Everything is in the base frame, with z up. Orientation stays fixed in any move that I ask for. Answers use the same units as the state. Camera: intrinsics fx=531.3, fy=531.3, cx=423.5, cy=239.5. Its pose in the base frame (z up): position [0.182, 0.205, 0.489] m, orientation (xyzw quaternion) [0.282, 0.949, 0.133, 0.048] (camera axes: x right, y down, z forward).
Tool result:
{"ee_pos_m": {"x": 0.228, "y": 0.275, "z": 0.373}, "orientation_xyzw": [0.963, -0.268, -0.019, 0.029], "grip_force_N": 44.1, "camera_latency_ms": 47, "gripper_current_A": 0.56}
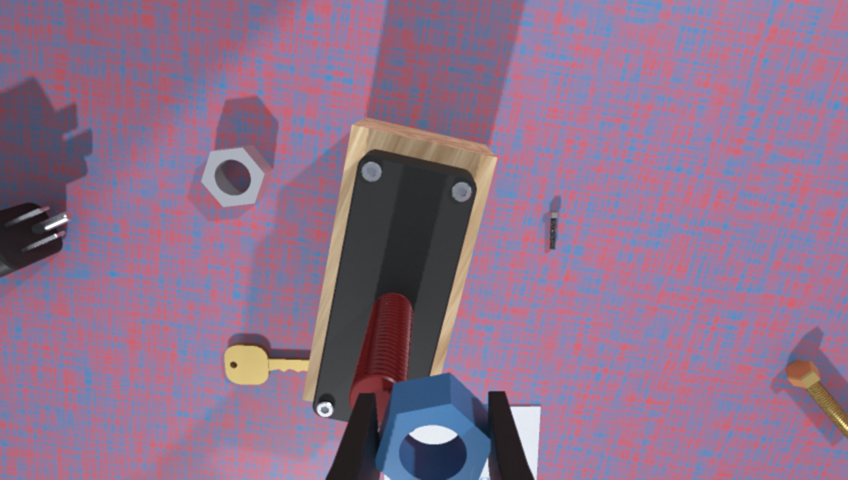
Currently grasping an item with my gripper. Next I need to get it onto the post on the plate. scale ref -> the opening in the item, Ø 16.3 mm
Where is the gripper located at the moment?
{"x": 0.228, "y": 0.275, "z": 0.373}
